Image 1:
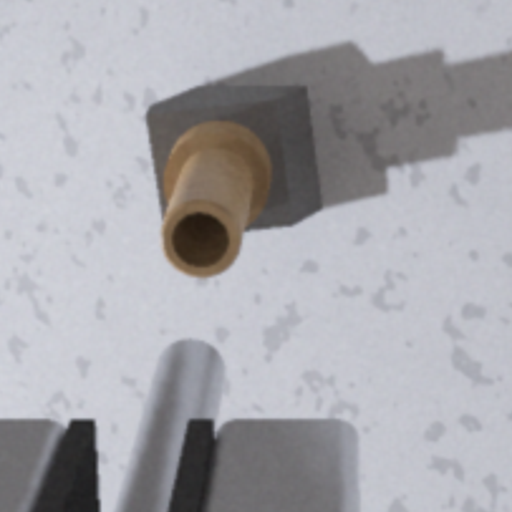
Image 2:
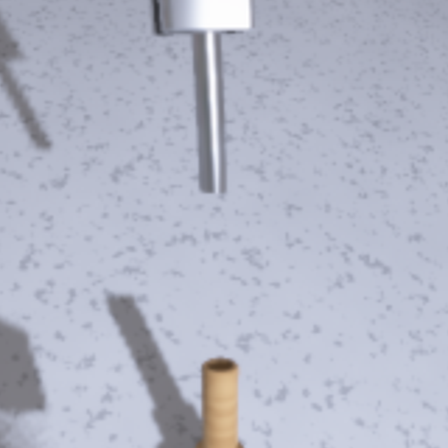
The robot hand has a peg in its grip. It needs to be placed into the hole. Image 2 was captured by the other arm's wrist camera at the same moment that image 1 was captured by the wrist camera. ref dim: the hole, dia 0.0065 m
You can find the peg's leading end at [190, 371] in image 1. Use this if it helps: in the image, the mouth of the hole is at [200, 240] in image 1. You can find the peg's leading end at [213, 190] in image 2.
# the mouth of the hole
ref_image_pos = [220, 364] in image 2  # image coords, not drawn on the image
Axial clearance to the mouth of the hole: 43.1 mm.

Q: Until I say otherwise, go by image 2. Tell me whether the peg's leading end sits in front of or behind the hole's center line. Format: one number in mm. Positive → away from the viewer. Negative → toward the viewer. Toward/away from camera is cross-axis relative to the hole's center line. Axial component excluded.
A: 2.5

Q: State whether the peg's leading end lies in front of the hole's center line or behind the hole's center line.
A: behind
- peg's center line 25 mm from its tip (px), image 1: [163, 486]
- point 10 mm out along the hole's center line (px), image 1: [192, 266]
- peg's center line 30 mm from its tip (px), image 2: [207, 59]
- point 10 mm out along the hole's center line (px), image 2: [219, 327]
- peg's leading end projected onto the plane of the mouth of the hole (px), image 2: [216, 360]
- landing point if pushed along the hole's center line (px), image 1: [223, 236]

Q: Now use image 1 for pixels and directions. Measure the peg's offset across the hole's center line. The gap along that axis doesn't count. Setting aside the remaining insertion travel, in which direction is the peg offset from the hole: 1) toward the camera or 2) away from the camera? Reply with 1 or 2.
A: 1

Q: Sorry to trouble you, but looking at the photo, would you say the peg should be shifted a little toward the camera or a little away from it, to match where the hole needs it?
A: away
